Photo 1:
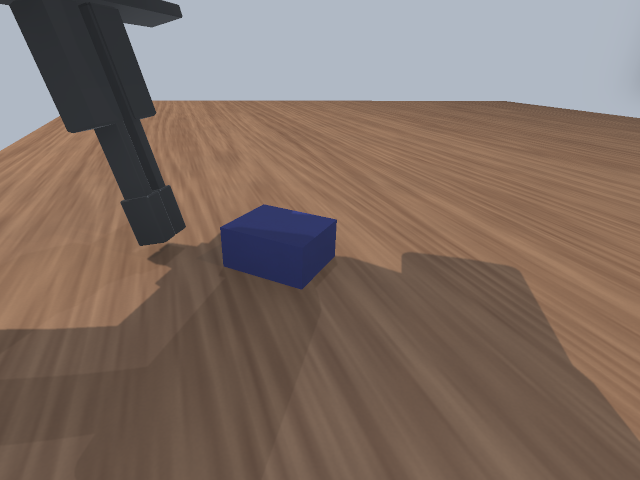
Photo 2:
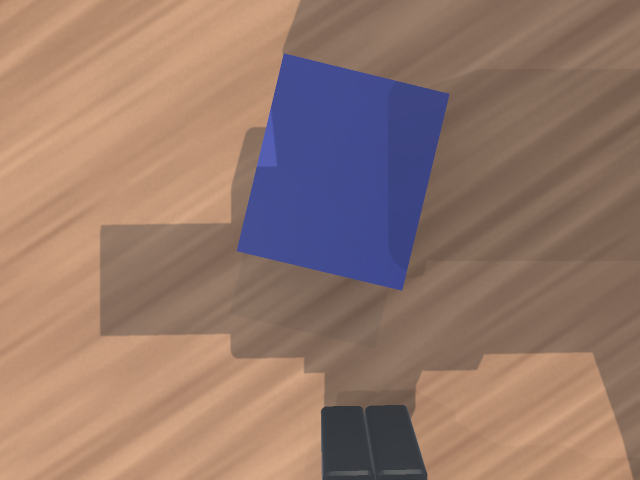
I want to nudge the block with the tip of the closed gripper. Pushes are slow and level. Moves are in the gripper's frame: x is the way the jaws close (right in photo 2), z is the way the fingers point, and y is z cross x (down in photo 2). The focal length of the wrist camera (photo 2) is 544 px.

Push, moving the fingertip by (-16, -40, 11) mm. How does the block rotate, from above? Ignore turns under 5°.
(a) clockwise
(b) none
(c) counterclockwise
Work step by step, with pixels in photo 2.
The push goes from (363, 434) to (285, 238).
In photo 2, it goes mostly up.
The center of mass is at (340, 177).
The push's line passes left of the center of mass.
Pushing up, left of the center of mass, turns it clockwise.
Answer: a

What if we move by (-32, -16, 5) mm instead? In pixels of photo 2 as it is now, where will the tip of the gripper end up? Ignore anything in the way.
(212, 358)
